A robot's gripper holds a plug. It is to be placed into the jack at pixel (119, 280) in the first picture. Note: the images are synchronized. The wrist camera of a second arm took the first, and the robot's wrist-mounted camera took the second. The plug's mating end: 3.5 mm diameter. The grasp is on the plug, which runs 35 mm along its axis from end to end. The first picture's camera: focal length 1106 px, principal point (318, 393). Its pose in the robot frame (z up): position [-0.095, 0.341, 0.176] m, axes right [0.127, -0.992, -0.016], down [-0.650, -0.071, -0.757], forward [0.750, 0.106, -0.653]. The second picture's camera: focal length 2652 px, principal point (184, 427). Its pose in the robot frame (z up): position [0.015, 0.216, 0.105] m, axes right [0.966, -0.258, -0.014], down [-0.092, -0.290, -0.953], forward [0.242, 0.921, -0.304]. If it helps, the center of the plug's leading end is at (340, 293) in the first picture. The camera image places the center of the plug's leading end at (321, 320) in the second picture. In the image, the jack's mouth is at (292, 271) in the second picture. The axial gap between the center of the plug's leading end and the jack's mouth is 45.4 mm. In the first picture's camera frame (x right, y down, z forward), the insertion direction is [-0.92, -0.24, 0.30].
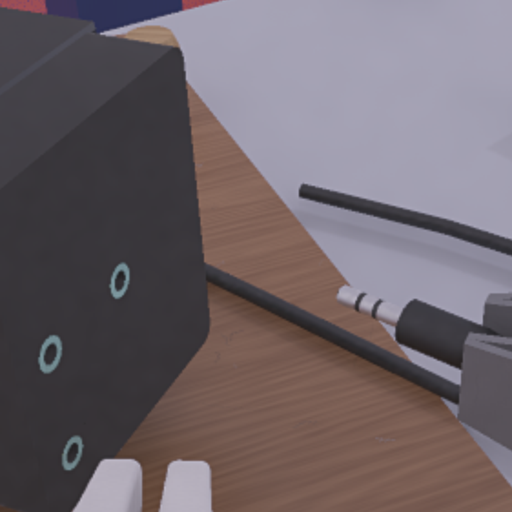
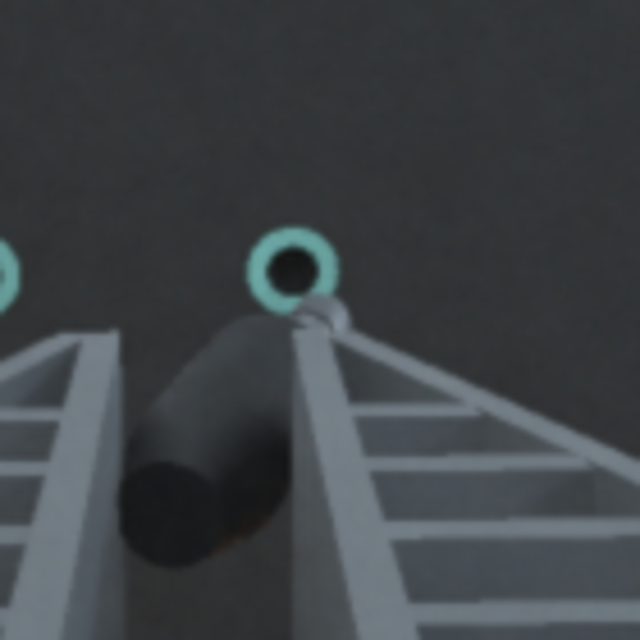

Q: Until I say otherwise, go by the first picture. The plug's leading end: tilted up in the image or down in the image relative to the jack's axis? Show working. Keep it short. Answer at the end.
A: Leading end at (340, 293)
20 mm back along its center line: (438, 334)
If it were straight, that would be at (450, 318)
The difference has a component of 18.0 px down in the image
At about 6.01 px/mm, that's 18.0 / 6.01 = 3.0 mm
Its back end leans asin(3.0 / 20) = 9° that way, so its leading end points up in the image
Final answer: up
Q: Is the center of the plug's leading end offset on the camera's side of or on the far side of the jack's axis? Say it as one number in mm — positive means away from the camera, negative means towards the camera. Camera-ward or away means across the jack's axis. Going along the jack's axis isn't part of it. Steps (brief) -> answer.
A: The first picture: leading end at (340, 293), jack at (119, 280)
The second picture: leading end at (321, 320), jack at (292, 271)
Let g be the gap along the axis, d the offset away from the first picture's camera, and s the offset downward in the first picture
s ≈ -6.8 mm
In the first picture it looks 37.2 mm out along the axis: 0.88 g + 0.48 d + 0.01 s = 37.2
In the second picture it looks 1.3 mm across the axis (right is positive): 0.69 d - 0.72 s = 1.3
Solving: g = 45.2 mm, d = -5.2 mm
Final answer: -5.2
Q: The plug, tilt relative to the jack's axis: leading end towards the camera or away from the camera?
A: away
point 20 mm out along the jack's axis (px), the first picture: (213, 303)
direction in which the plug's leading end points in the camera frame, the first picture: [-0.80, -0.38, 0.46]
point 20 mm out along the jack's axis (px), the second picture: (302, 343)
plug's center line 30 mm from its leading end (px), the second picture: (196, 480)
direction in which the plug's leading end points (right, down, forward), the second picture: [0.25, -0.29, 0.92]
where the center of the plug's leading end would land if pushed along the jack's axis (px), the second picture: (294, 159)
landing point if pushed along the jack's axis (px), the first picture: (114, 242)
